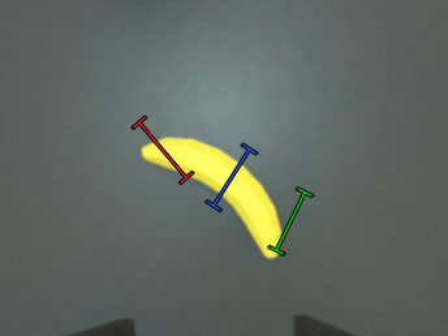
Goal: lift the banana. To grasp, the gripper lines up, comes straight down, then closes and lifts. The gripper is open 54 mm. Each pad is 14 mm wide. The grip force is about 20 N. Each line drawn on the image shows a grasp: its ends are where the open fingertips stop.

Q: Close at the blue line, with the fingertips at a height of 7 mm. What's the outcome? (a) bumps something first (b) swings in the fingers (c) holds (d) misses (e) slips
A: c
